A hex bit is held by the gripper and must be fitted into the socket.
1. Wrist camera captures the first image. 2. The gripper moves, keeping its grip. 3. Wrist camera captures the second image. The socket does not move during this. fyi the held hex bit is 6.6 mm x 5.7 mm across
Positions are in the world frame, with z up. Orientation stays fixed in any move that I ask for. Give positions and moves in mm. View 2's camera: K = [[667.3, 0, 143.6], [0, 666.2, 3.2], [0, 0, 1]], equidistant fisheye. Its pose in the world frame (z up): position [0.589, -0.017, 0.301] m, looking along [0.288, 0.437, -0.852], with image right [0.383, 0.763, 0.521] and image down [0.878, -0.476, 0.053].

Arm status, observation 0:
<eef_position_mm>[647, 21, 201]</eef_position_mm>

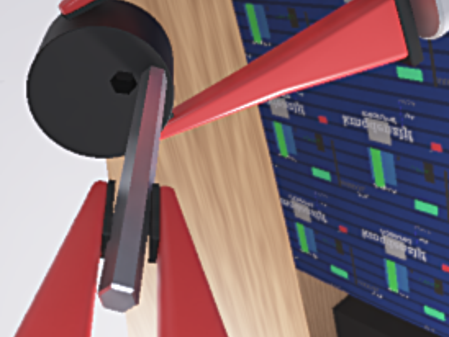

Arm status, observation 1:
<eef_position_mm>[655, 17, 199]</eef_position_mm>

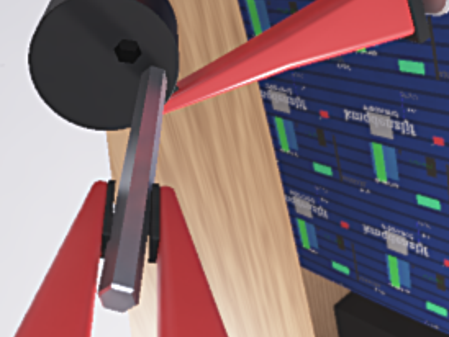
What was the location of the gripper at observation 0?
[647, 21, 201]
